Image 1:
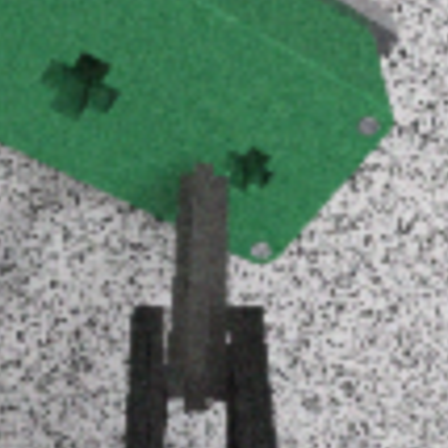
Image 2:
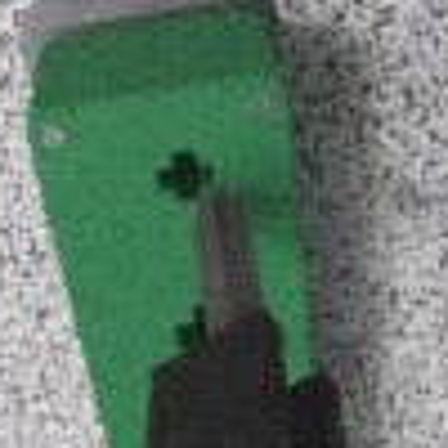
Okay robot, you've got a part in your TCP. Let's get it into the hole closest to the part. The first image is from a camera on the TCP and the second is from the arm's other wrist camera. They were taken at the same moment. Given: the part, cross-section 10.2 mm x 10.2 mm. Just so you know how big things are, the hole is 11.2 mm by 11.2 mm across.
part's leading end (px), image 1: [204, 181]
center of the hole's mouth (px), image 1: [246, 171]
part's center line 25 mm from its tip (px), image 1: [201, 258]
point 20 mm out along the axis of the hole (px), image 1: [247, 230]
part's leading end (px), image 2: [218, 212]
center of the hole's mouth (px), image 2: [186, 177]
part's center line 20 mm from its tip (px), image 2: [228, 270]
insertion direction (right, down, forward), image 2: [-0.09, -0.64, 0.76]
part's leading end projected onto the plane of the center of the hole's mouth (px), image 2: [217, 204]
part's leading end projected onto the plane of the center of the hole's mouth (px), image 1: [204, 173]
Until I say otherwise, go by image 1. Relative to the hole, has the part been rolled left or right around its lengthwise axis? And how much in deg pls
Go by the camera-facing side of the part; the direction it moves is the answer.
left, 30°
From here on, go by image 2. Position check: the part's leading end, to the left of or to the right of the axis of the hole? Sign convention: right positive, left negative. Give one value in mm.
5.3
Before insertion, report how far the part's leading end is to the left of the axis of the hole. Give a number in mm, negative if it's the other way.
-5.3
